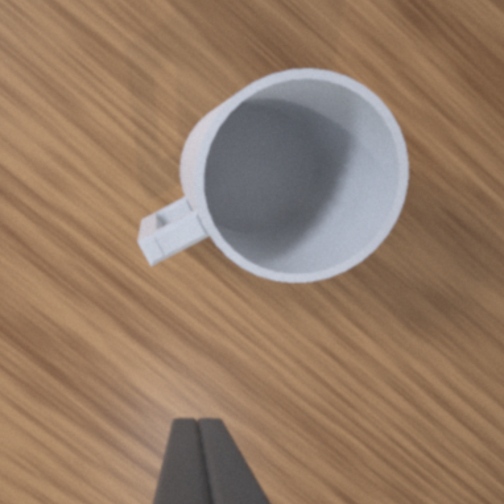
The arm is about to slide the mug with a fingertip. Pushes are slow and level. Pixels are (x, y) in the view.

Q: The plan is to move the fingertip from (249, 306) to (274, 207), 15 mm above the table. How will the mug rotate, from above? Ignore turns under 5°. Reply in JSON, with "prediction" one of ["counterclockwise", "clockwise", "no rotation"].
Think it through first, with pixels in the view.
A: In the view, it goes mostly up.
The center of mass is at (254, 178). Projected to the push's height, it's at (244, 175).
The push's line passes right of the center of mass.
Pushing up, right of the center of mass, turns it counterclockwise.
Answer: {"prediction": "counterclockwise"}
